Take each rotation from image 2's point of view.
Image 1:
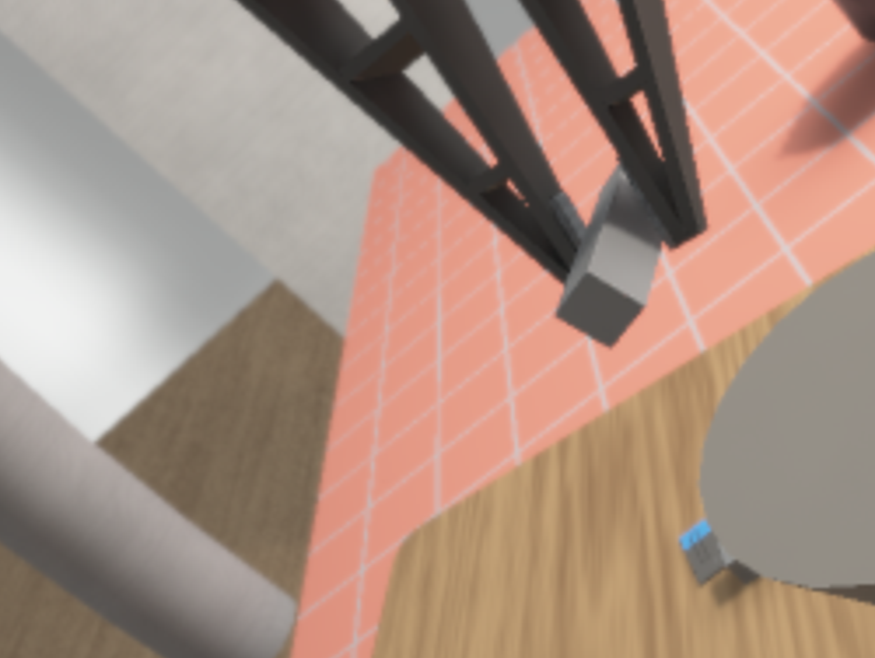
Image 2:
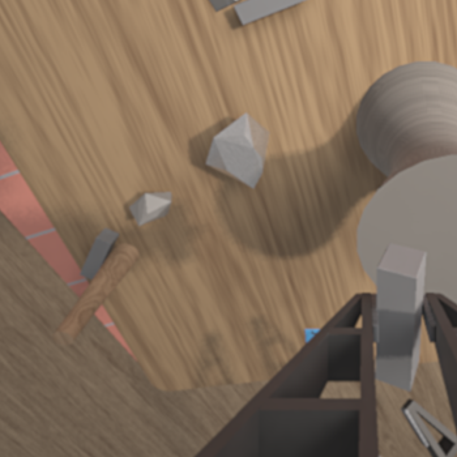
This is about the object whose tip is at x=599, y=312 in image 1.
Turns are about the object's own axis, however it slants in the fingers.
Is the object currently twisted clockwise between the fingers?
Yes
